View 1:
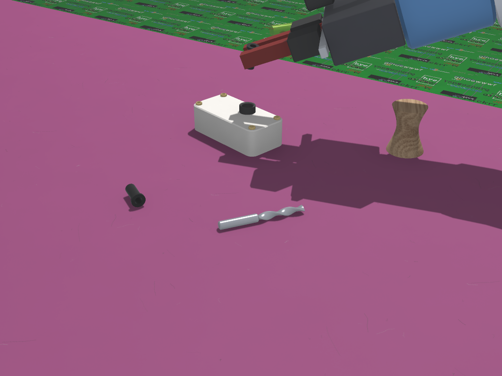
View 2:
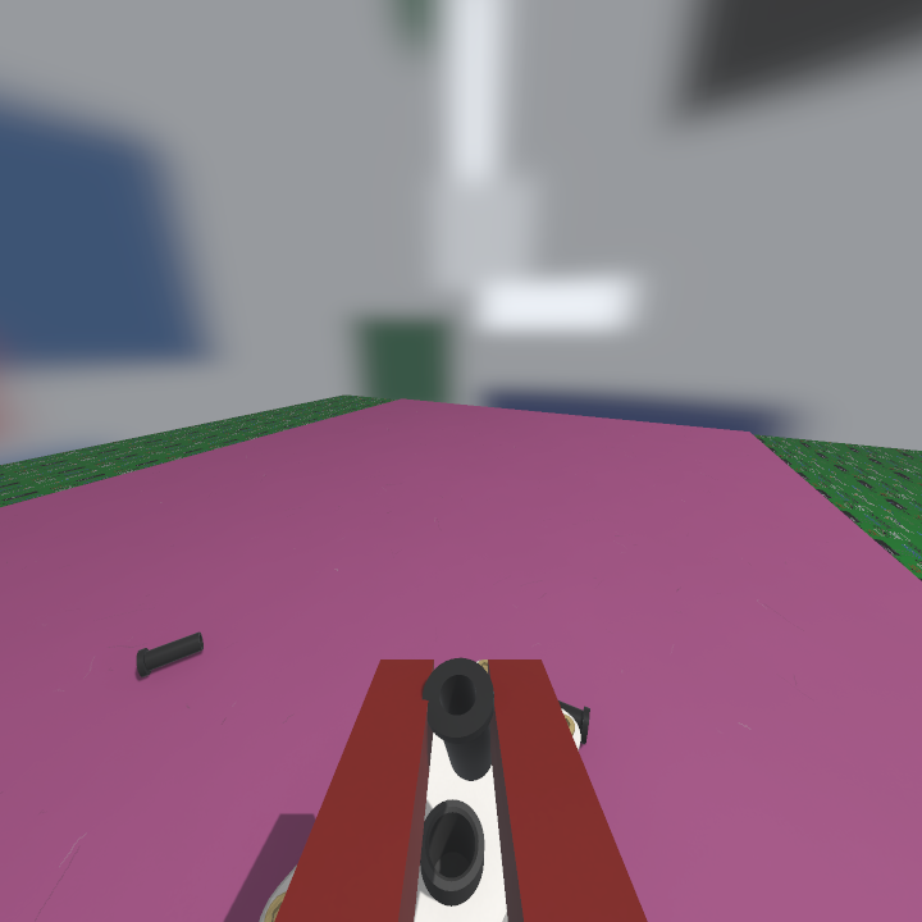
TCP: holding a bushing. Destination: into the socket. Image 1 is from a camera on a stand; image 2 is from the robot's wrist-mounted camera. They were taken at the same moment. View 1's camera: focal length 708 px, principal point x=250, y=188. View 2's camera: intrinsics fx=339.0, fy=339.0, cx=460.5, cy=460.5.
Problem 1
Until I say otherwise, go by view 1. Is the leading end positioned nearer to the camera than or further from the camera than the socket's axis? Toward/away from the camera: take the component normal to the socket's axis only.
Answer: further

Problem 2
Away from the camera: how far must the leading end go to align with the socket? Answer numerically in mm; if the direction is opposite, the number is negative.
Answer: -3.8

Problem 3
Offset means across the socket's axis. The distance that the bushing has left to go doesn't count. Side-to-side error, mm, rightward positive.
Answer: 1.9 mm

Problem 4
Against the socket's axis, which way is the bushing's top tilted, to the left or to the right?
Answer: right

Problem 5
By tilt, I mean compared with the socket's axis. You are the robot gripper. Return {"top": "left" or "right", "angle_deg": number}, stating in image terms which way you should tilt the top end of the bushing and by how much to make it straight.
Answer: {"top": "left", "angle_deg": 9}

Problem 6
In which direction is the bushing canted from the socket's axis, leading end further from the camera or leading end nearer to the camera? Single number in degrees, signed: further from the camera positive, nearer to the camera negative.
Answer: +8
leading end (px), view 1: x=249, y=67
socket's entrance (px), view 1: x=247, y=105
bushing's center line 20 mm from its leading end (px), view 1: x=252, y=47
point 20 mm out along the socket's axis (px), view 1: x=247, y=84
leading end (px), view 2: x=471, y=751
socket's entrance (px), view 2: x=452, y=841
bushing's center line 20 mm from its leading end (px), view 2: x=458, y=697
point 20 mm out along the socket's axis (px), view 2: x=451, y=788
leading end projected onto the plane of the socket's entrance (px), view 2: x=469, y=849
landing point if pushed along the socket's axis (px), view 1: x=249, y=103

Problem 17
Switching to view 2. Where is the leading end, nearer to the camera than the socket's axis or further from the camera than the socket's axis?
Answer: nearer

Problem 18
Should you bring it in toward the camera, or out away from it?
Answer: Out away from it
